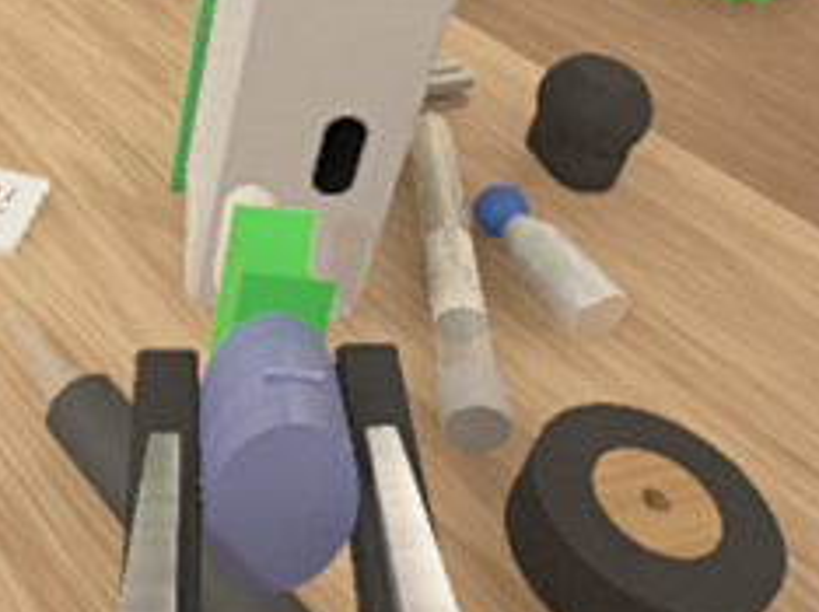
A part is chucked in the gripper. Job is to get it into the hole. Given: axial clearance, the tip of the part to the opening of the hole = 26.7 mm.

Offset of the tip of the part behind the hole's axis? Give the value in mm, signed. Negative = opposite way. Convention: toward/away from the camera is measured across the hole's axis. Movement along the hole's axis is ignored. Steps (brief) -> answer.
Leading end at (244, 230), hole at (339, 156)
Gap along the axis ≈ 26.7 mm
Pushed straight in, it lands at (237, 128)
Its miss has a component of 42.5 px toward the viewer
Scale that way ≈ 4.88 px/mm
Offset = 42.5 / 4.88 = 8.7 mm
Answer: -8.7
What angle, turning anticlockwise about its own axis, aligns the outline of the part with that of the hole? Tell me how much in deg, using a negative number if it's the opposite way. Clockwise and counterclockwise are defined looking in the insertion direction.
-1
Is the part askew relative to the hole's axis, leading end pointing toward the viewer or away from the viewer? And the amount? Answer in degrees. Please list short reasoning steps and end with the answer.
If it were straight, the part would be seen about 39° from end-on
It's seen about 28° from end-on
Its rear end leans 39 - 28 = 11° toward the viewer, so its leading end points away from the viewer
Answer: Away, 11°
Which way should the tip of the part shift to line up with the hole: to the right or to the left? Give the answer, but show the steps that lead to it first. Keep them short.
Leading end at (244, 230), hole at (339, 156)
Gap along the axis ≈ 26.7 mm
Pushed straight in, it lands at (237, 128)
Its miss has a component of 97.1 px to the left
Scale that way ≈ 5.94 px/mm
Offset = 97.1 / 5.94 = 16.3 mm
Answer: Right
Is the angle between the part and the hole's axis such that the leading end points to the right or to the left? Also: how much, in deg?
Left, 3°
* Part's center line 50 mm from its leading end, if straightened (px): (264, 536)
